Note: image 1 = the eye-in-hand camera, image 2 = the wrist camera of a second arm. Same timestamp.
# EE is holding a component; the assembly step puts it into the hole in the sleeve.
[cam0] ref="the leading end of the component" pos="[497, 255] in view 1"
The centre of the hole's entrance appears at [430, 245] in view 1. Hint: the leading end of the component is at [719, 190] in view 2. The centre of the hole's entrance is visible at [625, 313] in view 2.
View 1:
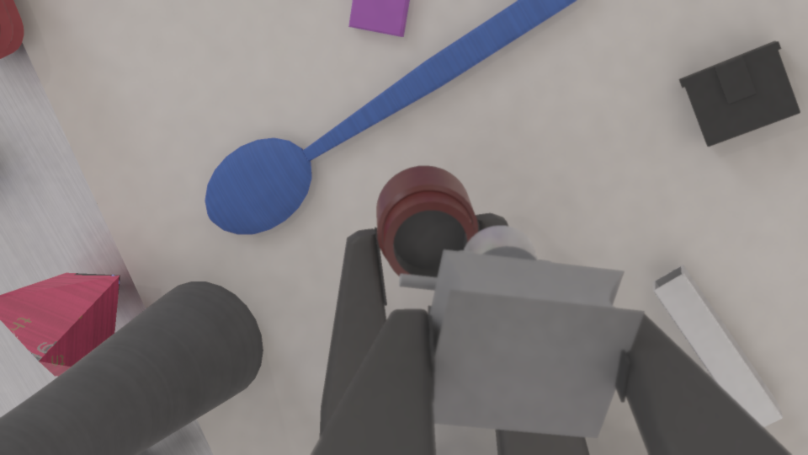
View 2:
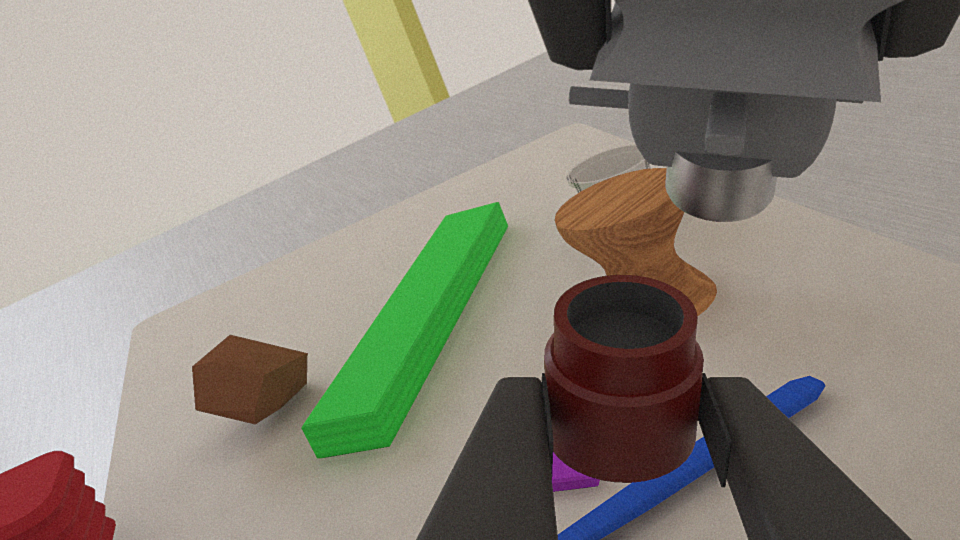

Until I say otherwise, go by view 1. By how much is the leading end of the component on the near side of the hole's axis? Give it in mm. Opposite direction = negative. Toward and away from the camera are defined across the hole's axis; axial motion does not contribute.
1
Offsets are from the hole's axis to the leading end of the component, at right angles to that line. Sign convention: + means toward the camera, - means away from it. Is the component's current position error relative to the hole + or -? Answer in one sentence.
The error is +.
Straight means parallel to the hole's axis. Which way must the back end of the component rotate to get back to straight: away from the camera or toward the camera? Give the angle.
Toward the camera, 7.8°
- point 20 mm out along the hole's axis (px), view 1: [438, 281]
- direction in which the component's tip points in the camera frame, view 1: [-0.05, -0.50, 0.86]
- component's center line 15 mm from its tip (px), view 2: [730, 99]
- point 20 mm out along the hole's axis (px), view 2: [630, 196]
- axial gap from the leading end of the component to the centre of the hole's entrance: 18 mm
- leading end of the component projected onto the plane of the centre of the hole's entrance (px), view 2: [708, 296]
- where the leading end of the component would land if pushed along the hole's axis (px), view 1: [485, 224]
